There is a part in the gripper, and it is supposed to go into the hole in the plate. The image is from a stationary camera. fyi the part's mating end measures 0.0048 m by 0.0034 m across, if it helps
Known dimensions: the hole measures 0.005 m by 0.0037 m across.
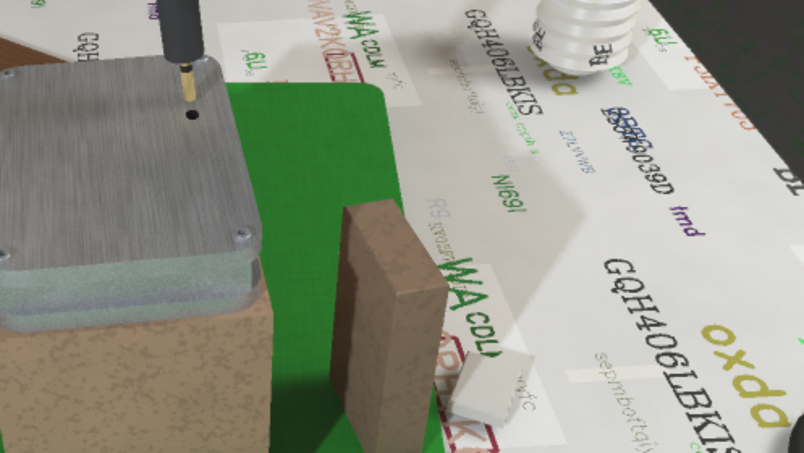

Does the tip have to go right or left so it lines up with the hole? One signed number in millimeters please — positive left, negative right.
-0.6

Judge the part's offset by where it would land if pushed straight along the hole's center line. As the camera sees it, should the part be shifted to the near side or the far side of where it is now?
the near side

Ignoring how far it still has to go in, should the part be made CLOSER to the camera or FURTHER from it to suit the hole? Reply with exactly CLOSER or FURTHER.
CLOSER

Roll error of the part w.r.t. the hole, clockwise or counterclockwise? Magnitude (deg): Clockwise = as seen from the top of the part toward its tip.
Can't tell exactly from this view: somewhere between 12 deg clockwise and 29 deg counterclockwise. I'd look again from closer, or from another side.

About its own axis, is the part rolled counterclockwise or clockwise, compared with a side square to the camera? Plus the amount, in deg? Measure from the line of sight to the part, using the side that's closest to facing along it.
Can't tell exactly from this view: probably between 5 deg clockwise and 36 deg counterclockwise. I'd look again from closer, or from another side.

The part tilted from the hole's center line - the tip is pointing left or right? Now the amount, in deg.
5 deg right

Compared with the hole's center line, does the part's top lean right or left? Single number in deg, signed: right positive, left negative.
-5
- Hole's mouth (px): (192, 114)
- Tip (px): (189, 97)
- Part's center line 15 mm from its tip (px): (184, 51)
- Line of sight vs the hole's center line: 57 deg
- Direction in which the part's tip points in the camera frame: [0.13, 0.77, 0.63]
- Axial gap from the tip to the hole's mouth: 1.2 mm
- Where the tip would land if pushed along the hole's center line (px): (190, 100)
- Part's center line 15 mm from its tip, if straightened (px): (188, 51)
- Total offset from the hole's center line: 7.4 mm
